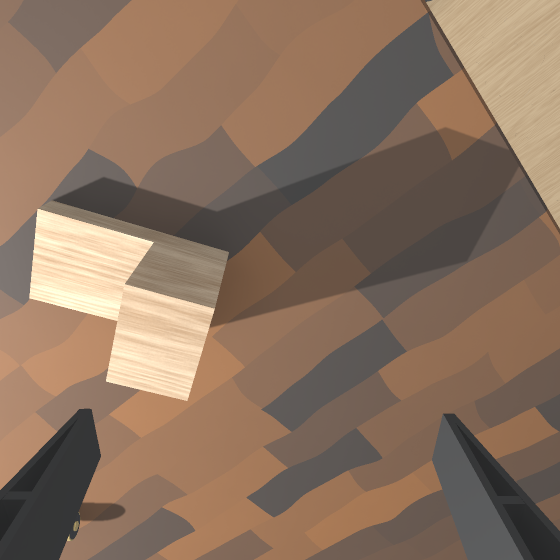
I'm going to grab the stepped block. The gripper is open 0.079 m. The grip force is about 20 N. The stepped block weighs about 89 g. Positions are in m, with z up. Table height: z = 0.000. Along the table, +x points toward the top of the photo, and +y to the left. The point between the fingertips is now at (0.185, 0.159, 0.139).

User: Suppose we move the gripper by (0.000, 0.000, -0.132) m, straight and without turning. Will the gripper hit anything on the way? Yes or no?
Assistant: Yes
